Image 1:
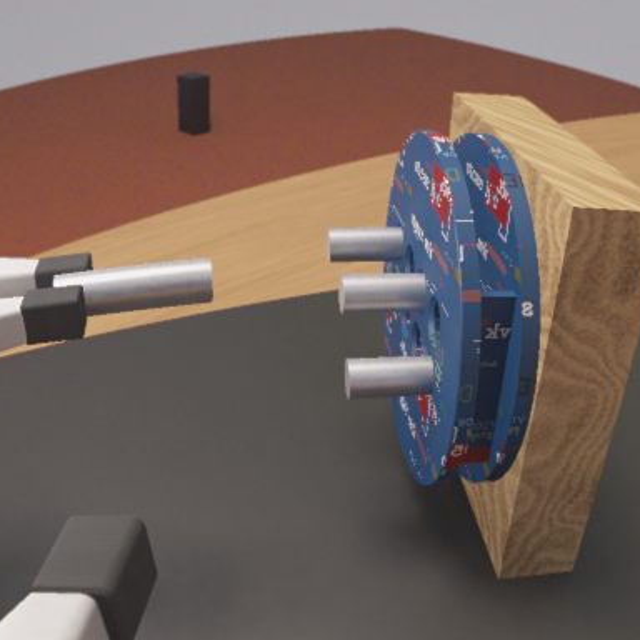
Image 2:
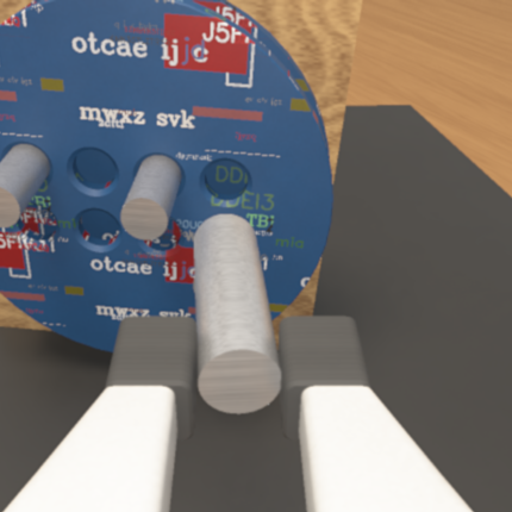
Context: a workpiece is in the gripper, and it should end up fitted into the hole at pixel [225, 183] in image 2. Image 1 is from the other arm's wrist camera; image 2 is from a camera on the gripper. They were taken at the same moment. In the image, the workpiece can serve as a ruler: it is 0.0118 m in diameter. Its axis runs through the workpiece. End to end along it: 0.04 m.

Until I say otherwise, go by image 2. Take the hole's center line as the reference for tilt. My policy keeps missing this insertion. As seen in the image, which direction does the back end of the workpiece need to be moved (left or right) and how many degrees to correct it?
Left, 7.2 degrees

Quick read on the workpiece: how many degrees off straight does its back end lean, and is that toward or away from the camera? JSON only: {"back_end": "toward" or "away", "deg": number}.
{"back_end": "toward", "deg": 2.4}

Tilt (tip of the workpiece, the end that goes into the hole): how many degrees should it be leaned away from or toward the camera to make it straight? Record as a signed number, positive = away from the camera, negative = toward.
-2.4°

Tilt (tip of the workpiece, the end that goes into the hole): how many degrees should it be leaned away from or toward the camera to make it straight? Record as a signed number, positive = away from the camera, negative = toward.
-2.4°

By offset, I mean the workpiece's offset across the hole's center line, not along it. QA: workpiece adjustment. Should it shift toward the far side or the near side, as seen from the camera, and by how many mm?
Far side, 17.9 mm

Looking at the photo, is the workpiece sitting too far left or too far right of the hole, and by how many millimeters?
Too far right, 2.1 mm
